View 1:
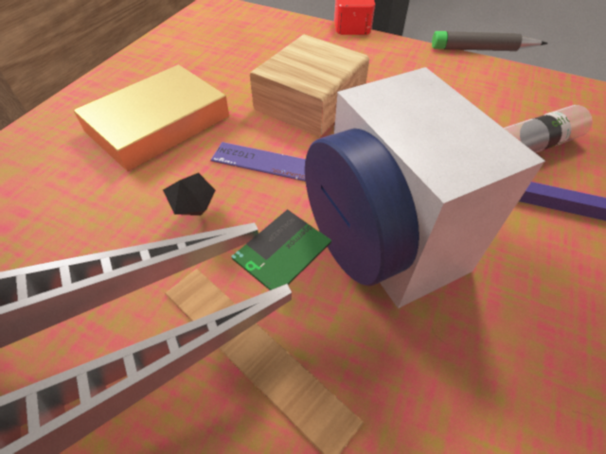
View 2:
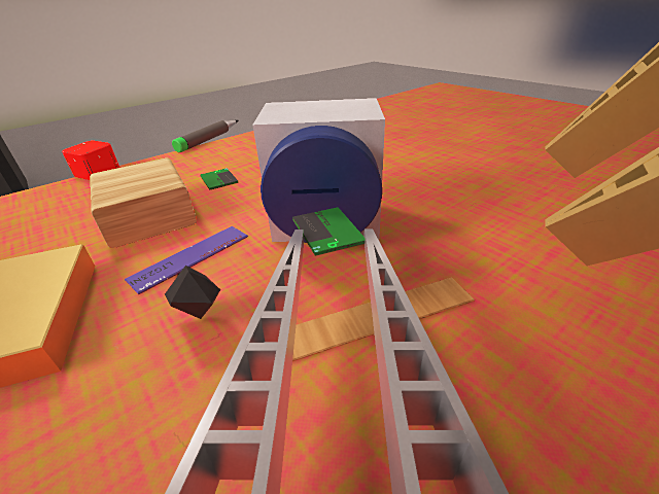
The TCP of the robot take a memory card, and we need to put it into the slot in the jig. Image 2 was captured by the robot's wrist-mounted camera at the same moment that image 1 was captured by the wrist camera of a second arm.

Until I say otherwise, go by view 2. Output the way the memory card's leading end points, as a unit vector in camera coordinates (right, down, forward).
[-0.38, -0.53, 0.76]

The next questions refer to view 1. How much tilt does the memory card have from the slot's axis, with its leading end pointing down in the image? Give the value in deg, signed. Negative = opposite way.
-18

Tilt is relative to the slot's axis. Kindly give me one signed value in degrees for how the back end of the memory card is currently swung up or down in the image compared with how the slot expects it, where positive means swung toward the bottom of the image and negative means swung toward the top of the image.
+18°

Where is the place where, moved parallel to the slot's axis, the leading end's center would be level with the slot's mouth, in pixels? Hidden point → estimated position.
[334, 215]

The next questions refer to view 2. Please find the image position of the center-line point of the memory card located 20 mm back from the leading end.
[330, 233]

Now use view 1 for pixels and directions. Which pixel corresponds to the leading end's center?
[309, 225]

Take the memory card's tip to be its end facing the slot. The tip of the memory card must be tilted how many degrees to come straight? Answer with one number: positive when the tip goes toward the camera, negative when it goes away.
+13°

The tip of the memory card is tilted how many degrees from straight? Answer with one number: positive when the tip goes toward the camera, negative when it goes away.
-13°

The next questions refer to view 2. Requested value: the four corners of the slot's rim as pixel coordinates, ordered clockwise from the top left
[291, 190], [338, 188], [339, 192], [292, 194]

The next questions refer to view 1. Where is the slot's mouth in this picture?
[334, 205]

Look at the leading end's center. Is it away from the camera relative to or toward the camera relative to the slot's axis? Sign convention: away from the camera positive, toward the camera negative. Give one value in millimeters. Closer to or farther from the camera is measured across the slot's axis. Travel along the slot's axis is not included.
5.0

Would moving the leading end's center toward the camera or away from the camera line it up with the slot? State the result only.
Toward

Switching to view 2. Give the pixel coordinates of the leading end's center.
[315, 213]

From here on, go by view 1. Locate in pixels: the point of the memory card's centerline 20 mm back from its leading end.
[275, 256]

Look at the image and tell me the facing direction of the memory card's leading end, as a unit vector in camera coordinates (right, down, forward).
[0.65, -0.59, 0.48]

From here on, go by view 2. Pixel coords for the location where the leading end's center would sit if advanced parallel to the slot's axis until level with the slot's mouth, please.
[316, 202]

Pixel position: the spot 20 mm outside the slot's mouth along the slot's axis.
[313, 210]

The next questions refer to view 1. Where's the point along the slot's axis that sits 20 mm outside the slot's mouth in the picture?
[290, 222]

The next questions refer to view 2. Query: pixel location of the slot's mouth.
[315, 191]

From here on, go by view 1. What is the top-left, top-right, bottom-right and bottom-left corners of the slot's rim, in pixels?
[320, 184], [350, 224], [349, 228], [320, 188]
